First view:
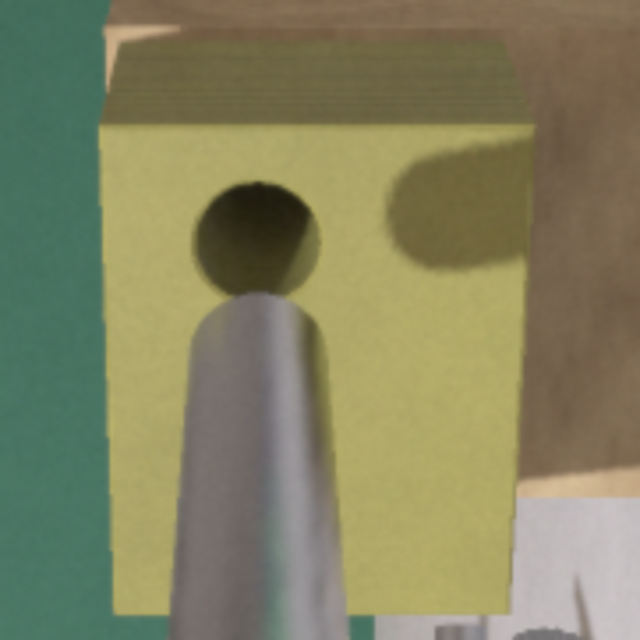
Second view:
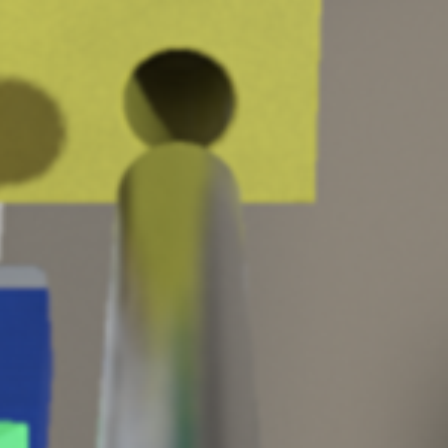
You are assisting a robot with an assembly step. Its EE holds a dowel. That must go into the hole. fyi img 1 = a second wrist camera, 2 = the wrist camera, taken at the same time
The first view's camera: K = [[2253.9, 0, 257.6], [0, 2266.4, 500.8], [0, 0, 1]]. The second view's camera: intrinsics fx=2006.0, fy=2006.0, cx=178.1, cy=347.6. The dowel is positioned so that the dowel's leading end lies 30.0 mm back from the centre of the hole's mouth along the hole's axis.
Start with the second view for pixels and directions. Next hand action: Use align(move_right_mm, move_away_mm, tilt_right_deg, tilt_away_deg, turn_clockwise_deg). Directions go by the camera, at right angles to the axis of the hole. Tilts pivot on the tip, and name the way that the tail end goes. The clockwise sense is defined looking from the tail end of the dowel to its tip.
align(0.1, 0.1, 0, 0, 0)
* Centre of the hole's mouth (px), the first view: (258, 244)
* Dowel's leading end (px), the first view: (258, 359)
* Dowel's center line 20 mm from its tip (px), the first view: (258, 456)
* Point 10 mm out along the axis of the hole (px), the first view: (257, 279)
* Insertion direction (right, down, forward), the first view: [0.00, -0.43, 0.90]
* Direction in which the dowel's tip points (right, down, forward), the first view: [0.00, -0.43, 0.90]
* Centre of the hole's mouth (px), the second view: (178, 103)
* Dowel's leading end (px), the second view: (178, 201)
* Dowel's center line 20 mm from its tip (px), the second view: (178, 285)
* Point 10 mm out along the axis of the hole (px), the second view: (178, 133)
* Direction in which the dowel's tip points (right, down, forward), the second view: [0.00, -0.43, 0.90]
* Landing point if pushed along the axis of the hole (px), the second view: (177, 102)
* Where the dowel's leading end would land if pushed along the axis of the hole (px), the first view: (259, 245)
